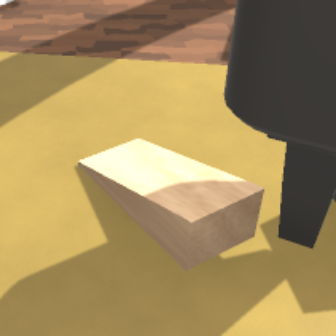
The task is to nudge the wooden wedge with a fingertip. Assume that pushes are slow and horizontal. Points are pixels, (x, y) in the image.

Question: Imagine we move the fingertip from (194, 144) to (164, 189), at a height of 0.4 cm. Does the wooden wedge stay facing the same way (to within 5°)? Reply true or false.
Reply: false
